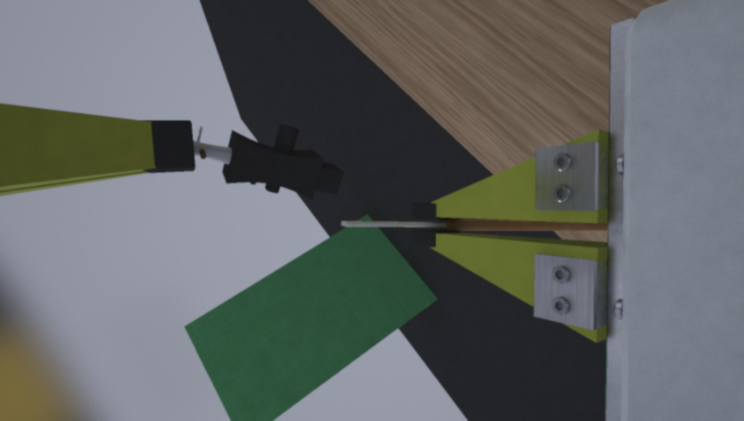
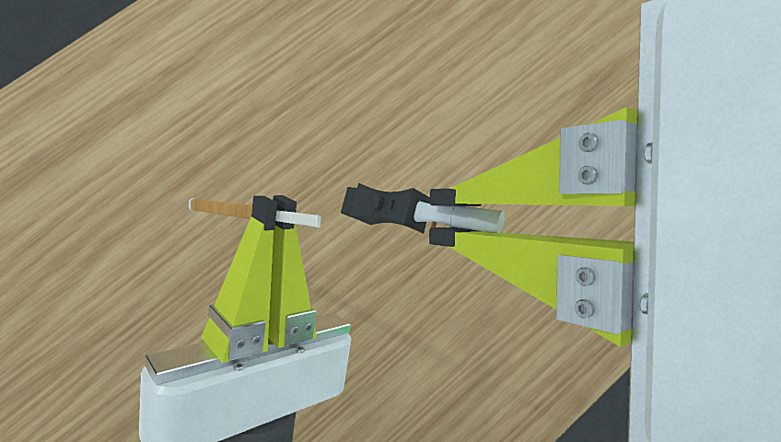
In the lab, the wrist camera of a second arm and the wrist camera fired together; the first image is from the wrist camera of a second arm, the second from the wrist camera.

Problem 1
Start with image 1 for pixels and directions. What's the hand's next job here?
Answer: Tilt the gripped part's back end 8.5° toward the bottom of the picture and 2.9° further from the camera, pivoting on its leading end. Roll it 17.0° anticlockwise, as seen from its back end. Shift the gripped part 15.7 mm toward the bottom of the picture and 8.2 mm nearer to the camera. Then push it straight on.
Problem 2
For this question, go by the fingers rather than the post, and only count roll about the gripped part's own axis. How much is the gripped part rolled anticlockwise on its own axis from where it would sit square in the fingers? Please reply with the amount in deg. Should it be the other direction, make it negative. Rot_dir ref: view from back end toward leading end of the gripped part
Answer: -16.4
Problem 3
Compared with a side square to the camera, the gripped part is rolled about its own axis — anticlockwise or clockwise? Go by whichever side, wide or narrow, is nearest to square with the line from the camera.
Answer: Clockwise
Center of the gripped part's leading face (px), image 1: (335, 179)
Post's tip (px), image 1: (343, 223)
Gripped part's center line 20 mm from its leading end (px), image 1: (282, 167)
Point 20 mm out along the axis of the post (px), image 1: (286, 223)
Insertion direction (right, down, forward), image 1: [0.91, 0.03, 0.42]
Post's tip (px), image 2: (319, 221)
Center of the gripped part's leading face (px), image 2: (349, 202)
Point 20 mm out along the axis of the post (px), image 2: (347, 225)
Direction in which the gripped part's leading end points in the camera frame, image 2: [-0.78, -0.11, 0.61]
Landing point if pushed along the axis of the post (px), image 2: (348, 202)
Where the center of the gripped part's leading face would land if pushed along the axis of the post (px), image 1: (337, 179)
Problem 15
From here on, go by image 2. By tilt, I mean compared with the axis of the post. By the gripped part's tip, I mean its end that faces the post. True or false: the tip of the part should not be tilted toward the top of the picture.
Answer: True
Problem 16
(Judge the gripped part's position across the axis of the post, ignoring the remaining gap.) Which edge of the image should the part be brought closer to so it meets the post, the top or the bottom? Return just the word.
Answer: bottom
